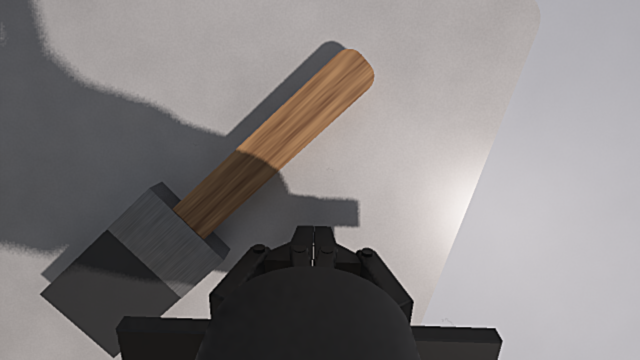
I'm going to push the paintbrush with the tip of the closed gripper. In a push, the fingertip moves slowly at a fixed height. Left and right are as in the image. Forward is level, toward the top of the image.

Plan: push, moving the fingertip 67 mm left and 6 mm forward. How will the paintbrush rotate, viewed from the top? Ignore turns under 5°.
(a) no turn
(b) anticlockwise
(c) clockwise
a

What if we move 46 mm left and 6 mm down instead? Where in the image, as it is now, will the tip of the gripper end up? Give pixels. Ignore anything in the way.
[212, 234]

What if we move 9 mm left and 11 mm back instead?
[294, 262]

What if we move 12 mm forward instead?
[313, 211]

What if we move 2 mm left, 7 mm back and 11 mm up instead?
[309, 262]
